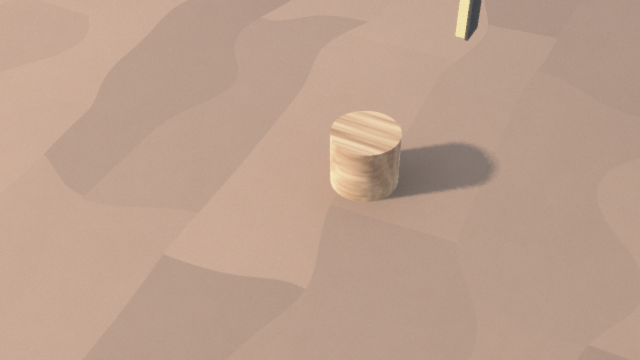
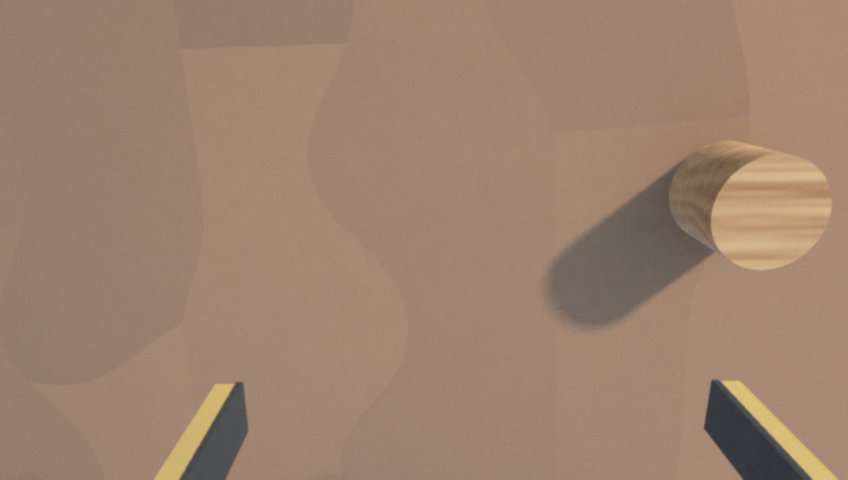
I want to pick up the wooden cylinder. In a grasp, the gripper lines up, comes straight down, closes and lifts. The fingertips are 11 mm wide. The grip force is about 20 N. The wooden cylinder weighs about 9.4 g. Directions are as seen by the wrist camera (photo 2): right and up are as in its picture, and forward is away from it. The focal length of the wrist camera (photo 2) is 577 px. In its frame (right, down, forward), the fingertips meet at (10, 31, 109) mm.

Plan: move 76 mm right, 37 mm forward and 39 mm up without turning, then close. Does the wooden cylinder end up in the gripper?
Yes.

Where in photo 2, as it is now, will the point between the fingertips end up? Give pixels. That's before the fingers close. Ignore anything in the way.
(761, 209)

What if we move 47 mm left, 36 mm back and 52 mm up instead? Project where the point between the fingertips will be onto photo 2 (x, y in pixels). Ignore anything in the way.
(132, 73)

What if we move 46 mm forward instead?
(461, 356)

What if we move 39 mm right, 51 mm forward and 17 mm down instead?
(600, 414)

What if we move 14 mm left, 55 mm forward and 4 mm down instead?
(409, 364)

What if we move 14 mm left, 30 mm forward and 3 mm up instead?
(409, 358)

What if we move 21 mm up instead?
(476, 295)

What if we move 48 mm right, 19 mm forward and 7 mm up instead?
(686, 347)

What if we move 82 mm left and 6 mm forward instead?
(62, 395)
